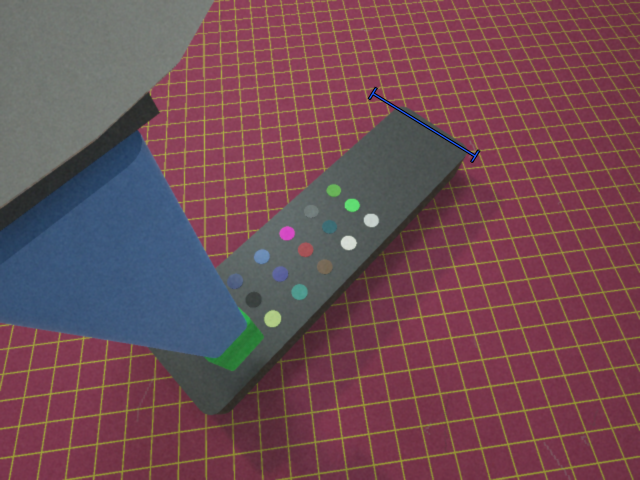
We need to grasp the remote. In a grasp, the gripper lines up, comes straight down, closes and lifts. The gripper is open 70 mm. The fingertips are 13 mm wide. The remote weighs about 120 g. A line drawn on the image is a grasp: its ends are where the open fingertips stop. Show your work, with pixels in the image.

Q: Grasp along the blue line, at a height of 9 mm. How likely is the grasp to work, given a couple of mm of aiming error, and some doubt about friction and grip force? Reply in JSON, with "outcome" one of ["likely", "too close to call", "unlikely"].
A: Open fingertips: (372, 93) and (475, 156)
Way in: clear.
The fingers overlap it by 9 mm from their tips.
They only catch its edge, so the first finger pushes it aside.
Answer: {"outcome": "unlikely"}
